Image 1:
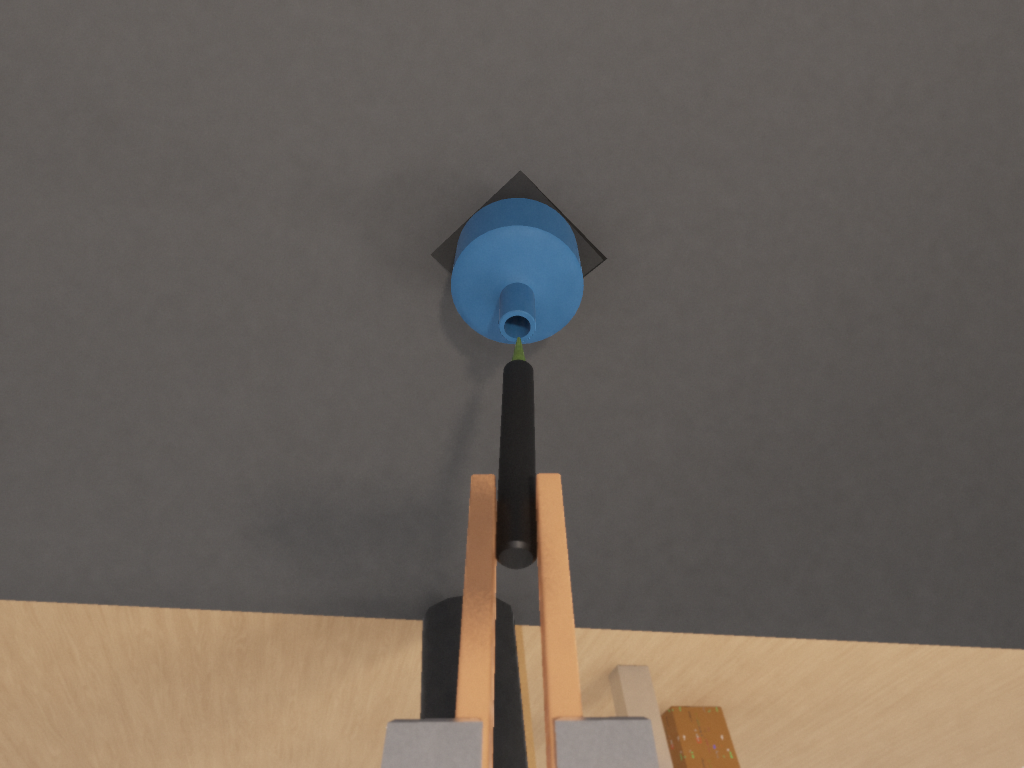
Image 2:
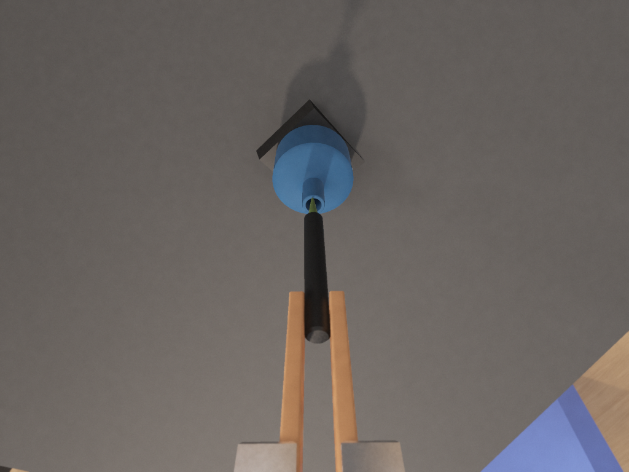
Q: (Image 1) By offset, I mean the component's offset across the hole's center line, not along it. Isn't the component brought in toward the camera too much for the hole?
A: No
